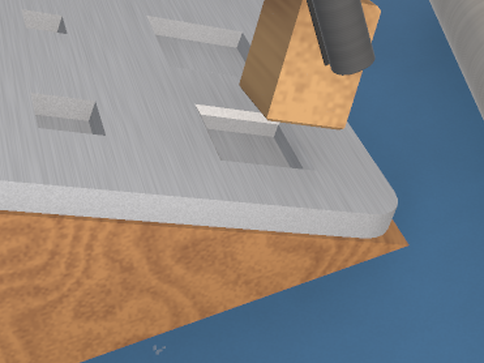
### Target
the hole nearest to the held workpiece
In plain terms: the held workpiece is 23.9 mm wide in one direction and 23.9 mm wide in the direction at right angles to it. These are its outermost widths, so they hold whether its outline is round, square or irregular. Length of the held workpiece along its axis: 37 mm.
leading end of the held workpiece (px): [289, 109]
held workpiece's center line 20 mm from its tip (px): [310, 43]
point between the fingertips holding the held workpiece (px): [327, 41]
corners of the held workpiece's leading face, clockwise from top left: [242, 89], [309, 99], [339, 130], [267, 120]
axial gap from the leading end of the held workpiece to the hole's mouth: 10.5 mm
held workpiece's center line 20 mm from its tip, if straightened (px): [313, 47]
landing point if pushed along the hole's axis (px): [277, 141]
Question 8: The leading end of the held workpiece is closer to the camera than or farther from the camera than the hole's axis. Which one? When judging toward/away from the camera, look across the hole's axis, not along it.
farther
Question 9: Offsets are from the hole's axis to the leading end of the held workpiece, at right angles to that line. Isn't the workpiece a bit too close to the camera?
No
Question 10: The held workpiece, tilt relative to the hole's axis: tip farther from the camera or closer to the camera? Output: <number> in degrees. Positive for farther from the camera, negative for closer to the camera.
-7
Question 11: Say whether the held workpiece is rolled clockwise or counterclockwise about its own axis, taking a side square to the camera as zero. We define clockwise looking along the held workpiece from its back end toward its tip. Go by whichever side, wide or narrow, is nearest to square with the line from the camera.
counterclockwise
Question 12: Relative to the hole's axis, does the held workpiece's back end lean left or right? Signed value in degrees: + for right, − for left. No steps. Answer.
-4
